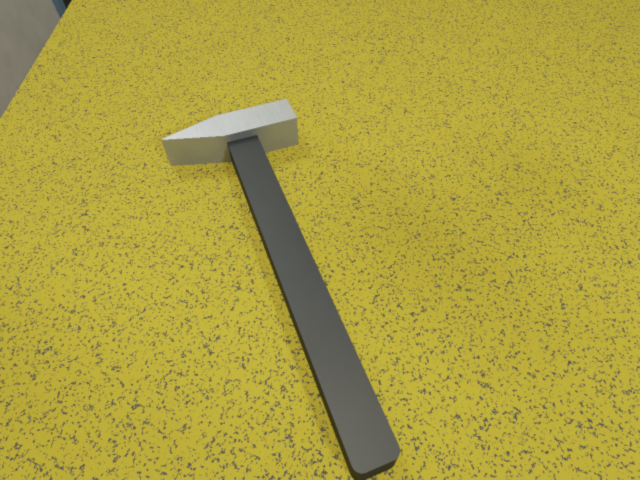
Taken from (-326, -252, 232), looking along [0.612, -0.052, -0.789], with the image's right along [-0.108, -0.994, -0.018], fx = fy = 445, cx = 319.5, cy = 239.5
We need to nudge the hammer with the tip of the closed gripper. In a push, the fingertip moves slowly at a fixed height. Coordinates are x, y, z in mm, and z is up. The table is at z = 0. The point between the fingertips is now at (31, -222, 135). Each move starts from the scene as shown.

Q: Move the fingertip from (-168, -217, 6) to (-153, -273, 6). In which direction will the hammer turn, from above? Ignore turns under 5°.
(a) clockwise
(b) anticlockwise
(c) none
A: b

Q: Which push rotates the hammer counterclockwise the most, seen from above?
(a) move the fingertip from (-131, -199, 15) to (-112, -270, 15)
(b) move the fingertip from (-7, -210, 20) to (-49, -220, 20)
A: (a)
